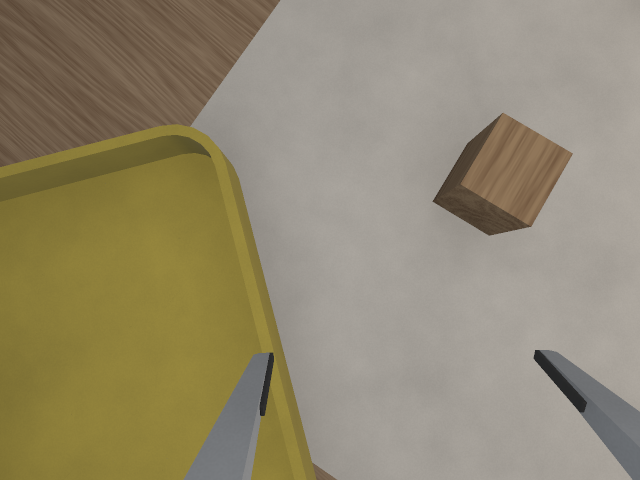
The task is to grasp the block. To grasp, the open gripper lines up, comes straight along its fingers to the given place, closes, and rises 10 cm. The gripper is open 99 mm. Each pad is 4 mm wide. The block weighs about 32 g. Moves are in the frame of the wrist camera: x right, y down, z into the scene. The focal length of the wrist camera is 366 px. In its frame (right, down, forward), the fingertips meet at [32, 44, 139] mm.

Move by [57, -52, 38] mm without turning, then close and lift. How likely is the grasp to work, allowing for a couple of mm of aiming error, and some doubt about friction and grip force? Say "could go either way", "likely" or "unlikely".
unlikely

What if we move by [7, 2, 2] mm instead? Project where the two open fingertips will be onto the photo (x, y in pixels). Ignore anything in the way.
[293, 360] and [548, 358]

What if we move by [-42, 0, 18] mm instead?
[180, 343] and [411, 341]

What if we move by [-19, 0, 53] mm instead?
[250, 324] and [438, 322]

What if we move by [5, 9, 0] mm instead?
[285, 380] and [545, 377]

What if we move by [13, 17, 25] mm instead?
[309, 376] and [529, 374]

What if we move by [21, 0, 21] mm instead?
[328, 340] and [553, 338]

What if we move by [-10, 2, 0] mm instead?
[247, 362] and [507, 359]

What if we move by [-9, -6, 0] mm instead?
[250, 341] and [510, 339]
